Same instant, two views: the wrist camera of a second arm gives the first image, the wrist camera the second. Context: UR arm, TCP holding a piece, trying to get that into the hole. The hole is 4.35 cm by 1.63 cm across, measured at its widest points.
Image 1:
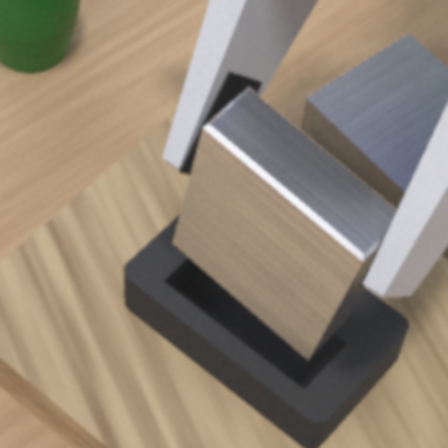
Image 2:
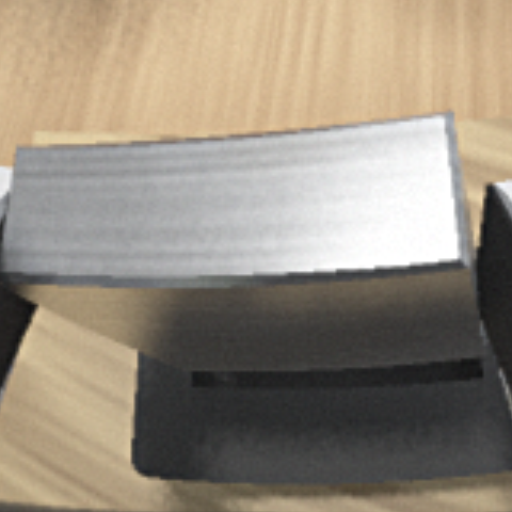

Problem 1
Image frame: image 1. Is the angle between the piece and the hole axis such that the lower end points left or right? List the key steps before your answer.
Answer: Lower end at x=258, y=282
50 mm back along its center line: x=304, y=173
If it were straight, that would be at x=276, y=152
The difference has a component of 29.9 px right
At about 5.08 px/mm, that's 29.9 / 5.08 = 5.9 mm
Its rear end leans asin(5.9 / 50) = 7° that way, so its lower end points left
Final answer: left

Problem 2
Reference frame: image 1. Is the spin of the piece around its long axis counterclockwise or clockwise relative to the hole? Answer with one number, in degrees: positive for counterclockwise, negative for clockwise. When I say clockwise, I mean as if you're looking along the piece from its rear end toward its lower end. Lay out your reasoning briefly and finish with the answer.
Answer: Across its lower end, its midline runs from x=194, y=228 to x=323, y=338
Matched to the hole, that would run from x=194, y=228 to x=323, y=338
So it's rolled about 0°
Final answer: 0

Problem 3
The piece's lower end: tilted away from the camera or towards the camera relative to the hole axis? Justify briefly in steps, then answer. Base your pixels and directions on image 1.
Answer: Lower end at x=258, y=282
50 mm back along its center line: x=304, y=173
If it were straight, that would be at x=276, y=152
The difference has a component of 15.5 px towards the camera
At about 4.08 px/mm, that's 15.5 / 4.08 = 3.8 mm
Its rear end leans asin(3.8 / 50) = 4° that way, so its lower end points away from the camera
Final answer: away
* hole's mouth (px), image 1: x=254, y=312
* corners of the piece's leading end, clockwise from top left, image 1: x=177, y=244, x=212, y=212, x=340, y=321, x=307, y=356
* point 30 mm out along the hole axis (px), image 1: x=263, y=243
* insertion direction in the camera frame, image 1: [-0.08, 0.53, 0.84]
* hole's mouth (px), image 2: x=335, y=338
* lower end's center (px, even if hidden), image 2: x=331, y=322
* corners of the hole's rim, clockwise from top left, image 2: x=196, y=289, x=474, y=279, x=483, y=378, x=191, y=387
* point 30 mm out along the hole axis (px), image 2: x=323, y=295
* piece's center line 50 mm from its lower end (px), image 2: x=216, y=211
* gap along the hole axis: 13.3 mm
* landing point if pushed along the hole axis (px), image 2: x=335, y=338
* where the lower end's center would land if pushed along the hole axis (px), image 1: x=254, y=311

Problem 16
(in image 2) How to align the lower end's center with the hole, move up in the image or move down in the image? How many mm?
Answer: up, 0.1 mm

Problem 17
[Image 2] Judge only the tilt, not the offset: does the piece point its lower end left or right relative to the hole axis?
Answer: right
